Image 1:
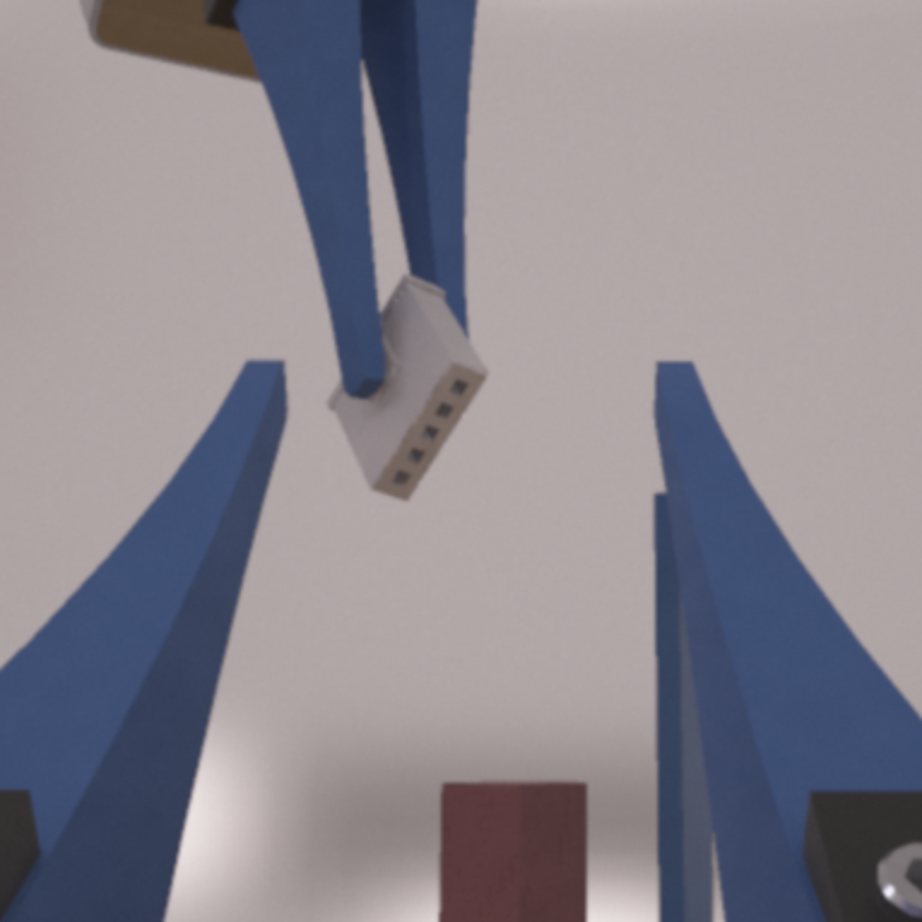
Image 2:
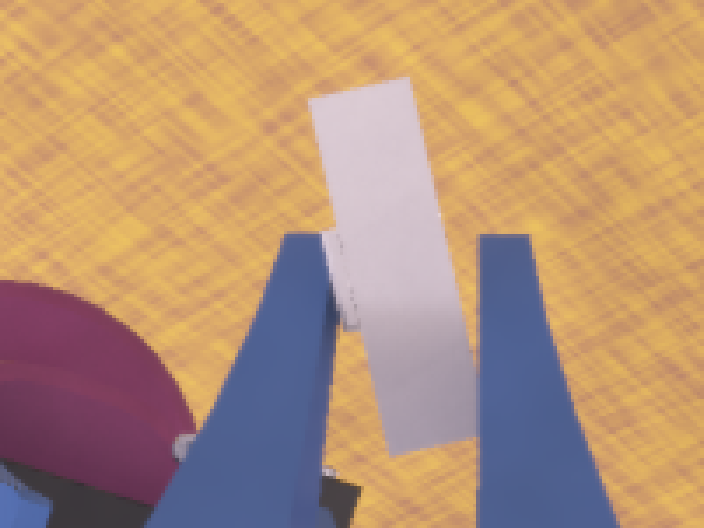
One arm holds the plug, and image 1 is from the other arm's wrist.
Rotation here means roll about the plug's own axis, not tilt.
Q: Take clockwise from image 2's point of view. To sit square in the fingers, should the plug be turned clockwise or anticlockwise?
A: Clockwise
